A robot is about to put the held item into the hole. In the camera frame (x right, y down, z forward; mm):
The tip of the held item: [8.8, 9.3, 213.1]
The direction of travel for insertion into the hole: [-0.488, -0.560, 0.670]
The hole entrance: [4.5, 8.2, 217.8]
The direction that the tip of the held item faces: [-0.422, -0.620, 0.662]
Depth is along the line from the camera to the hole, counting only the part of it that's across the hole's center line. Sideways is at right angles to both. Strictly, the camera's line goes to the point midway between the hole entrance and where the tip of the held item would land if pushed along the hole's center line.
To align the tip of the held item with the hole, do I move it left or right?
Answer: Left
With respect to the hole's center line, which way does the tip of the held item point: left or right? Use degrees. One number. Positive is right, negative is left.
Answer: +5
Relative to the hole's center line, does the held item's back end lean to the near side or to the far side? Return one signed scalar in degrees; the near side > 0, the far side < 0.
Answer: 0
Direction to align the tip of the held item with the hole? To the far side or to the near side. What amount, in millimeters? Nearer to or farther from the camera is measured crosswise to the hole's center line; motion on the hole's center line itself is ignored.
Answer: Far side, 1.0 mm
